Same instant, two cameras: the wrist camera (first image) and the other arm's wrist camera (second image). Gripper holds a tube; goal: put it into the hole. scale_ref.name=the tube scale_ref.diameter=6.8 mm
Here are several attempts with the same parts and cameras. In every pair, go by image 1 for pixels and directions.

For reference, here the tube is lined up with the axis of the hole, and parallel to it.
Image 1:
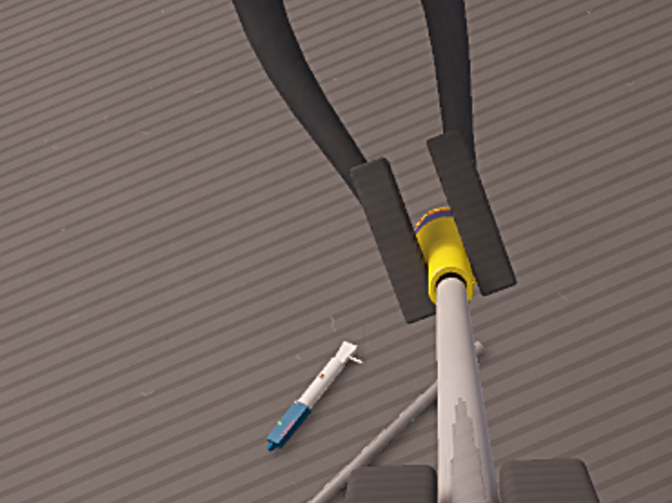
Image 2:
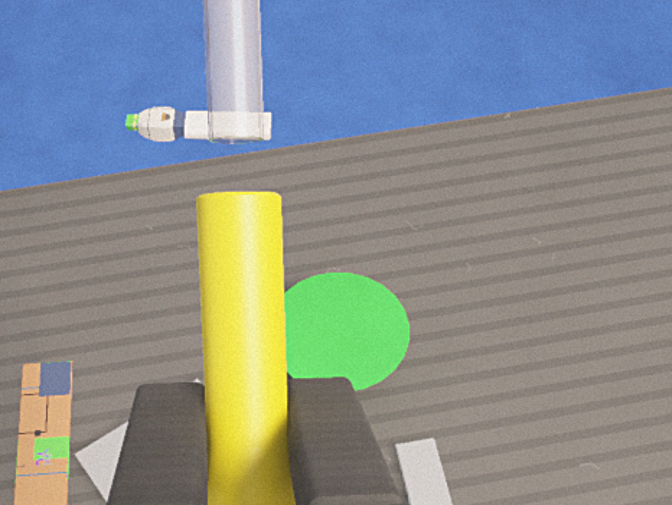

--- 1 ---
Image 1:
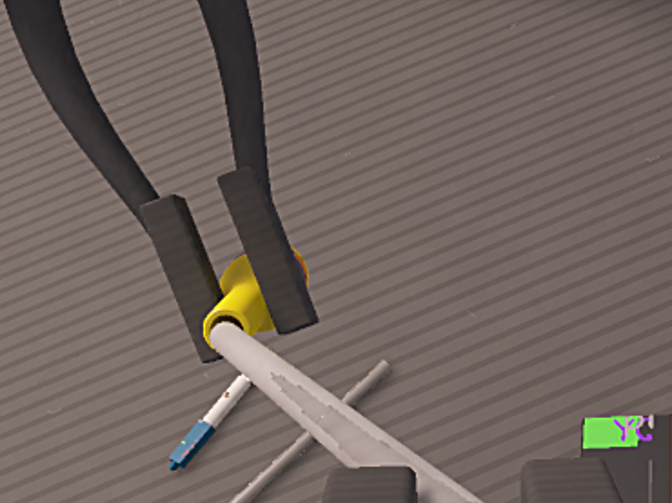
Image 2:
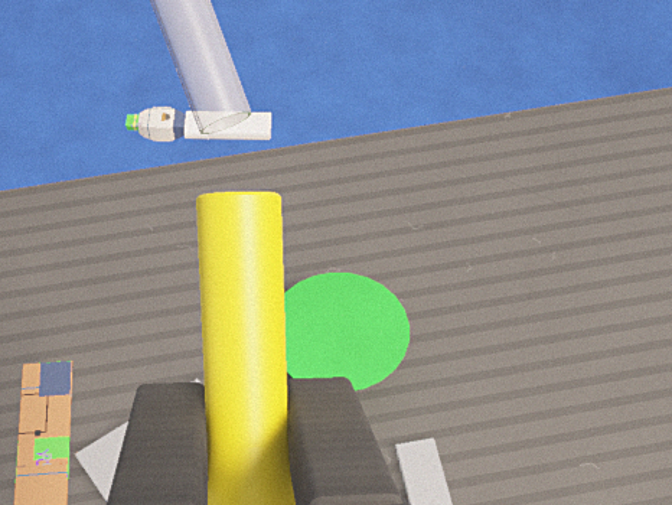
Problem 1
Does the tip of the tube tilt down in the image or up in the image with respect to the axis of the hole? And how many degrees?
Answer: Down, 3°
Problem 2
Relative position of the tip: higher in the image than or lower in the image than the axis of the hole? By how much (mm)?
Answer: Higher, 0.3 mm
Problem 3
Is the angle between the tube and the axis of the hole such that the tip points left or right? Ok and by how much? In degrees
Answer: Left, 19°
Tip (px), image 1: [226, 337]
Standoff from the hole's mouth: 8.6 mm
